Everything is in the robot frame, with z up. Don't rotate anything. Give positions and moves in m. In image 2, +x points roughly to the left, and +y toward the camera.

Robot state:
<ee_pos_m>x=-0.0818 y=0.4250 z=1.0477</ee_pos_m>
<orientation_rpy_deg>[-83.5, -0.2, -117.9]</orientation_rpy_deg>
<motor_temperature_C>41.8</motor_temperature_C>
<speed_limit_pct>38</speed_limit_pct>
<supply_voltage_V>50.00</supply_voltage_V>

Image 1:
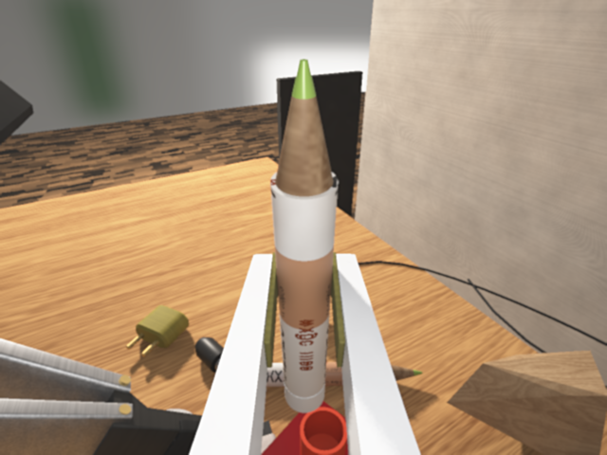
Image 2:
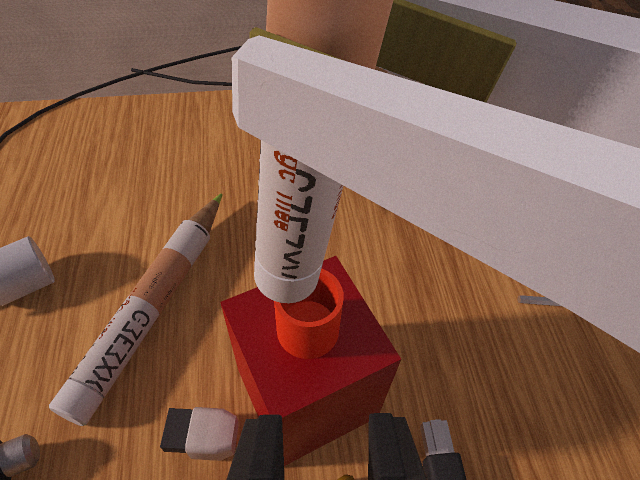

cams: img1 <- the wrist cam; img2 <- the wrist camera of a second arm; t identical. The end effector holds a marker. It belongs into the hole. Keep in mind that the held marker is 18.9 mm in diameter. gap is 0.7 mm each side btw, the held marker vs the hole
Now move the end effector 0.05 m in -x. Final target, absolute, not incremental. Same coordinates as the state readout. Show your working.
Now at x=-0.0818 y=0.4250 z=1.0477
Move by x=-0.0500 y=0.0000 z=0.0000
x: -0.0818 - 0.0500 = -0.1318
y: 0.4250 + 0.0000 = 0.4250
z: 1.0477 + 0.0000 = 1.0477
Final answer: x=-0.1318 y=0.4250 z=1.0477
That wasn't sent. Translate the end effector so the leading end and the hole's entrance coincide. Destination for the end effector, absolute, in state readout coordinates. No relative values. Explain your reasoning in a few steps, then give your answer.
Now at x=-0.0818 y=0.4250 z=1.0477
Move by x=-0.0075 y=-0.0069 z=-0.0242
x: -0.0818 - 0.0075 = -0.0893
y: 0.4250 - 0.0069 = 0.4181
z: 1.0477 - 0.0242 = 1.0235
Final answer: x=-0.0893 y=0.4181 z=1.0235
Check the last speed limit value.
38%
